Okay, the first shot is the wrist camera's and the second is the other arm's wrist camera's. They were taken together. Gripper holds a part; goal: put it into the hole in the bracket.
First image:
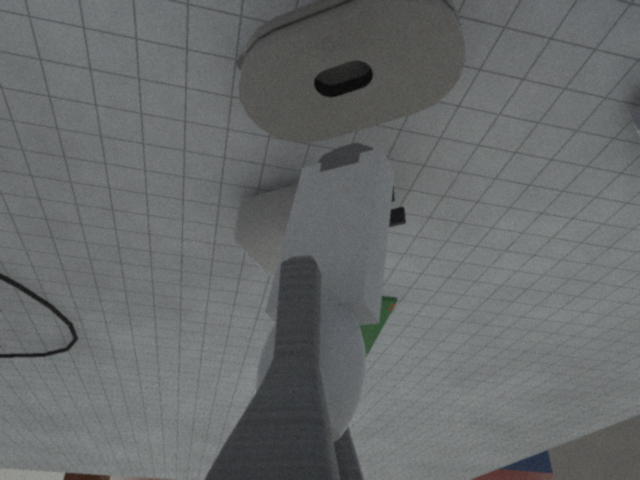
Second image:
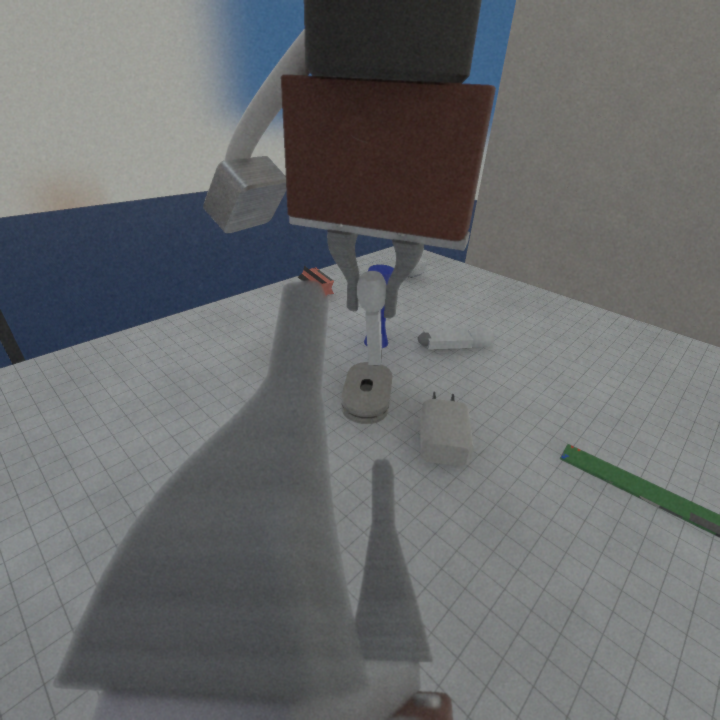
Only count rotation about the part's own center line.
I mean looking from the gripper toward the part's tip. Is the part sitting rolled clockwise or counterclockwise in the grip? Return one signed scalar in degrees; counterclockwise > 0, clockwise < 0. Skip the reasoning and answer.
+15
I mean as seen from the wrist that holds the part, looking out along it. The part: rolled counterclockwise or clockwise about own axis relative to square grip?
counterclockwise
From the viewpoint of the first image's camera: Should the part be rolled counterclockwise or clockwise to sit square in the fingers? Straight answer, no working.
clockwise
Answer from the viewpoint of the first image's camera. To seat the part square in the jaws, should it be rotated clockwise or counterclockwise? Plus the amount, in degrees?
15 degrees clockwise
